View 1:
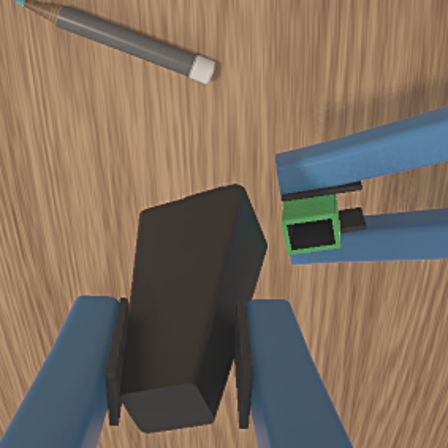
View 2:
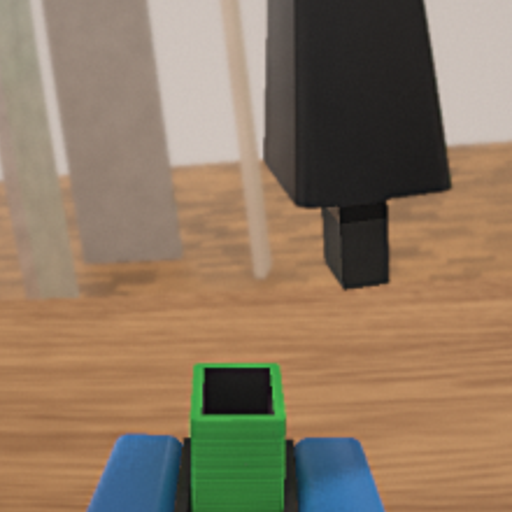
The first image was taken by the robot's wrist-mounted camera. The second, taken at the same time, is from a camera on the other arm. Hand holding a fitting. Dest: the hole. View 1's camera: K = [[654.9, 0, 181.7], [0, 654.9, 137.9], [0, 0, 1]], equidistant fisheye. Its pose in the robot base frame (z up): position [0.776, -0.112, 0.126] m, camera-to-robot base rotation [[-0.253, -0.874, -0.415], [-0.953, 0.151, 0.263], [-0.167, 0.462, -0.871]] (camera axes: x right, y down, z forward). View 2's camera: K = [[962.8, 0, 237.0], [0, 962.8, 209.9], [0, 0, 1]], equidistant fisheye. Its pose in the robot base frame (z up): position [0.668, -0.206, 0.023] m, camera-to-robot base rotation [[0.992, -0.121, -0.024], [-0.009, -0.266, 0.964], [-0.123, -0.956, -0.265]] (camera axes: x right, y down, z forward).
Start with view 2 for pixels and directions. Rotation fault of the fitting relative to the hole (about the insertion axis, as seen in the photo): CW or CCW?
CCW

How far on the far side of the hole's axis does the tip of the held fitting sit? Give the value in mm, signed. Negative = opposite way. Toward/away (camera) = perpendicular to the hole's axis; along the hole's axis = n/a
+27.5

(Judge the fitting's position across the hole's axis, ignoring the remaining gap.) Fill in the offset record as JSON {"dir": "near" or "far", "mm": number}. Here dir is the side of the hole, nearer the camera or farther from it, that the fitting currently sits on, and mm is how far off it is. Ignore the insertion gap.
{"dir": "far", "mm": 27.5}

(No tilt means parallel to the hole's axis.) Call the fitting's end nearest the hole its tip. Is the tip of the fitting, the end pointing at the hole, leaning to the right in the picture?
Yes

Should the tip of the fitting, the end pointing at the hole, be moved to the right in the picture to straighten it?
No

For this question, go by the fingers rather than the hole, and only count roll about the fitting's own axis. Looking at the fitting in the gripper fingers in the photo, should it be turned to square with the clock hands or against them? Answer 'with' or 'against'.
with

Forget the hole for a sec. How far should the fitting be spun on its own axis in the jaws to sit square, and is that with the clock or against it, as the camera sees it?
23 degrees with the clock

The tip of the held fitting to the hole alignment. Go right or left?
left

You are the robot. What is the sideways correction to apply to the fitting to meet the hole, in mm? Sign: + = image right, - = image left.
-16.1 mm

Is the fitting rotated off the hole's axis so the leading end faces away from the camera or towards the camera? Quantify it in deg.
away, 2°

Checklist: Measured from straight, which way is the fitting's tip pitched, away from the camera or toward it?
The tip is pitched 2° away from the camera.

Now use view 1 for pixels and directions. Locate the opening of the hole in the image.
(311, 234)

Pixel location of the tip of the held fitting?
(209, 201)

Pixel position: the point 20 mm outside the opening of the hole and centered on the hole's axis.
(310, 270)

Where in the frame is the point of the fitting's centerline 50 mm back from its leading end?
(186, 315)

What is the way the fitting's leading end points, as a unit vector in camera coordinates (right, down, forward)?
[0.14, -0.42, 0.90]

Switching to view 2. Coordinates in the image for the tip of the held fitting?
(356, 274)

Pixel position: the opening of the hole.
(237, 390)

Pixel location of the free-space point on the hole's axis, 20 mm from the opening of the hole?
(237, 242)

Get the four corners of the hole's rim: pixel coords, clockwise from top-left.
(203, 367), (269, 367), (274, 414), (201, 415)

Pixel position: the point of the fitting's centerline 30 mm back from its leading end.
(346, 79)

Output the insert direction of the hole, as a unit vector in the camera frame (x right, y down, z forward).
[0.00, 0.96, 0.28]

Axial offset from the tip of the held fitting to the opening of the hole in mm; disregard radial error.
6.3 mm

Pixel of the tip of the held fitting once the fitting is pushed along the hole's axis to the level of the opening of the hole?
(354, 312)

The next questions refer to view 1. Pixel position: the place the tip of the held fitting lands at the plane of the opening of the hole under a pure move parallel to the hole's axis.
(212, 191)

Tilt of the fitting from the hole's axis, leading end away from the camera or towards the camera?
towards

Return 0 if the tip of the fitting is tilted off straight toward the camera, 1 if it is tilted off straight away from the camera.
0

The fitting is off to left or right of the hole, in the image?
Left

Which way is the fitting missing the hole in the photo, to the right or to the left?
It's missing it to the left.
